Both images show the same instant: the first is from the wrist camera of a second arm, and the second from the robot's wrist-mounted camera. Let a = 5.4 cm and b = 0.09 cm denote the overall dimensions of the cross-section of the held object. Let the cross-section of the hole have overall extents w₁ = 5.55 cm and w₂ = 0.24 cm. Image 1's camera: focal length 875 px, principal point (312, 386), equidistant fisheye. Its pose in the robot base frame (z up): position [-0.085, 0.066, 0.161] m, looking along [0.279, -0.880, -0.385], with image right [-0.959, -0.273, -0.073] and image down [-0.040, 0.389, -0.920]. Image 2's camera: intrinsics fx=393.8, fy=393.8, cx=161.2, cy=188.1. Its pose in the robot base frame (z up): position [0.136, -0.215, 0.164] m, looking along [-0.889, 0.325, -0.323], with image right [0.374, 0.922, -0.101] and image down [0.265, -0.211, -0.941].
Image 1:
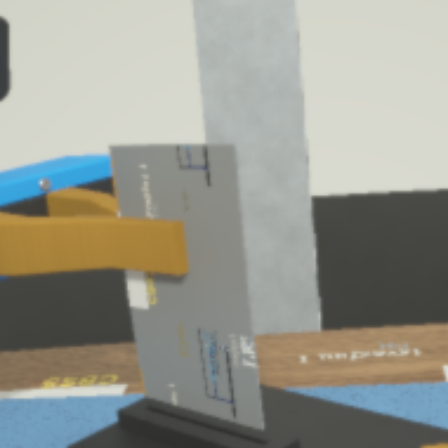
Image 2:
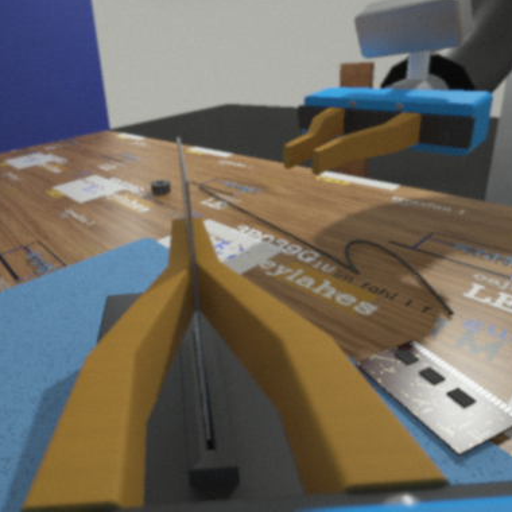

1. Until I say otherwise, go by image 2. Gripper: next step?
It's lined up and straight, so slide it straight in.
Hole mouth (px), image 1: (201, 422)
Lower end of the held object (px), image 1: (200, 412)
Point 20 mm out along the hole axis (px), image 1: (194, 365)
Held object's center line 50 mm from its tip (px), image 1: (180, 261)
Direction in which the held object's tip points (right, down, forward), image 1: [0.07, 0.92, 0.39]
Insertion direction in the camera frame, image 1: [0.07, 0.92, 0.38]
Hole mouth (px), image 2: (202, 380)
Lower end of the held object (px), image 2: (200, 373)
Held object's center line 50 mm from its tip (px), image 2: (190, 257)
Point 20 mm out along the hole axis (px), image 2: (198, 337)
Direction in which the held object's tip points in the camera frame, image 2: [0.10, 0.94, 0.32]
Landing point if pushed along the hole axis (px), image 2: (201, 381)
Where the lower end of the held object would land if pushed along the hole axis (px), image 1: (201, 422)

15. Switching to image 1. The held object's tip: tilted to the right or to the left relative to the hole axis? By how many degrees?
0°
